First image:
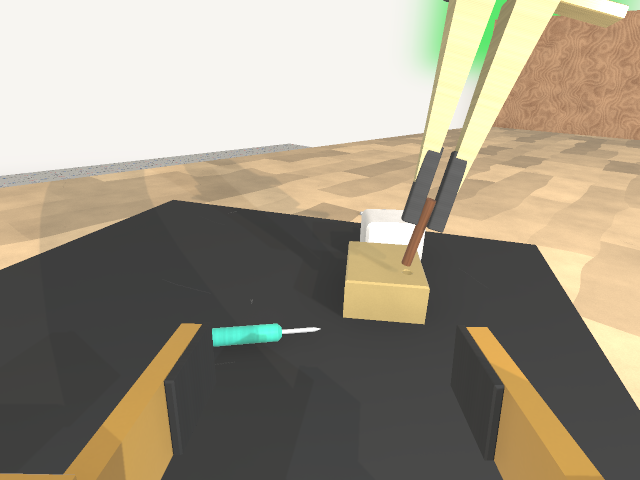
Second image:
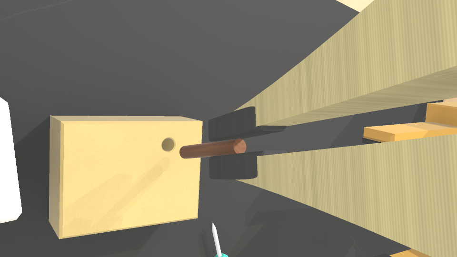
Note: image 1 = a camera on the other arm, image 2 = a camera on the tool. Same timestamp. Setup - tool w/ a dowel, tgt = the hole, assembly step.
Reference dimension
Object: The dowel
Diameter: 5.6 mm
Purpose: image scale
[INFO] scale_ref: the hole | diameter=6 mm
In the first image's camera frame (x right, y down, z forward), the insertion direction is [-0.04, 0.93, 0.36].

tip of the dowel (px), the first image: (406, 263)
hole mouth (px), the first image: (407, 272)
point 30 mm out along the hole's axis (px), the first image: (413, 224)
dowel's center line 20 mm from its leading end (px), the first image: (418, 232)
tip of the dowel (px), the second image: (185, 152)
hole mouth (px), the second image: (168, 145)
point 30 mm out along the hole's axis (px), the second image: (201, 157)
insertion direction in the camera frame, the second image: [-0.54, -0.12, 0.83]
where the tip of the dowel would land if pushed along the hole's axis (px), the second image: (177, 149)
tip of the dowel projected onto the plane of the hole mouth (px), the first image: (404, 275)

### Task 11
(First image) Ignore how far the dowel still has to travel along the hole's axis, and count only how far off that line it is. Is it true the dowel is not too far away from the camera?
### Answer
Yes

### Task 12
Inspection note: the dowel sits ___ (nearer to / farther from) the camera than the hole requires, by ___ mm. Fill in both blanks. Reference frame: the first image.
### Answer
Nearer to, 4.9 mm

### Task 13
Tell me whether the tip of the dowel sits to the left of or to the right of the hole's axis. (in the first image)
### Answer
left

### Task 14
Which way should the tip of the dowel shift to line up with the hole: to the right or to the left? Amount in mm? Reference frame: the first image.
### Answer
1.4 mm right

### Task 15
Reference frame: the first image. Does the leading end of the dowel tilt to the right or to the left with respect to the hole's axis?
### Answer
left

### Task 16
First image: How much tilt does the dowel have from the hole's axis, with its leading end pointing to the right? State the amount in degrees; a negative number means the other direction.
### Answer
-13

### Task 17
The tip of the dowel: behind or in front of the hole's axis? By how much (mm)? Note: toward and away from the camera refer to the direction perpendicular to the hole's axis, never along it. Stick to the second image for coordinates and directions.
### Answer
5.1 mm behind
